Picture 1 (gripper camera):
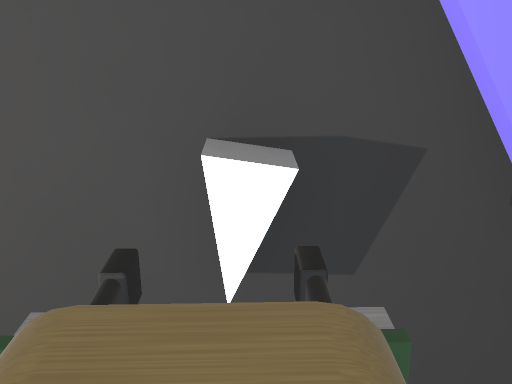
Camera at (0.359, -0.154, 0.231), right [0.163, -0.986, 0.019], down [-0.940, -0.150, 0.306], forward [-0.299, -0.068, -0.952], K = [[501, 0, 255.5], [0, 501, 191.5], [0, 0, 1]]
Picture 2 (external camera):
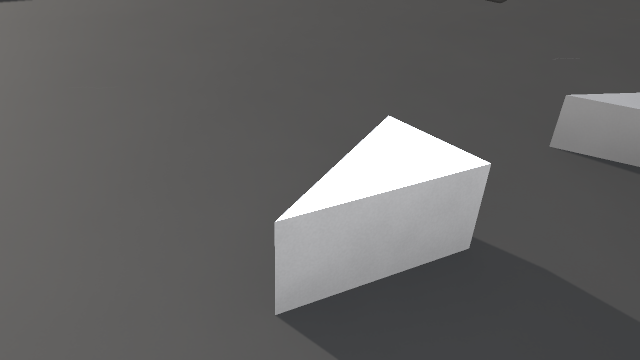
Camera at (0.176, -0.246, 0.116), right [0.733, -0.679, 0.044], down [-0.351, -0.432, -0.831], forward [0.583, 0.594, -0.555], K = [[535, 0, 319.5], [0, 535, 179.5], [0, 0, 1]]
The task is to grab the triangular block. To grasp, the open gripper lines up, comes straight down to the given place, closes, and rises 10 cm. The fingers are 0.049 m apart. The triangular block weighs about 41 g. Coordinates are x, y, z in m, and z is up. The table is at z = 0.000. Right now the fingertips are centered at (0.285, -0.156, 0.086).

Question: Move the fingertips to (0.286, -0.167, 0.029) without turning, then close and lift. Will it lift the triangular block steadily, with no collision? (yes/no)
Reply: yes

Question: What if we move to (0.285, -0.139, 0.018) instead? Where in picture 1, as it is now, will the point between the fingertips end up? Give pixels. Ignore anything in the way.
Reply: (187, 196)

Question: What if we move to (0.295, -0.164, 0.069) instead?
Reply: (247, 225)

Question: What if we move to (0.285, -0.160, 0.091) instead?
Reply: (227, 279)

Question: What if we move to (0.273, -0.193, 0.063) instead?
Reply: (312, 285)
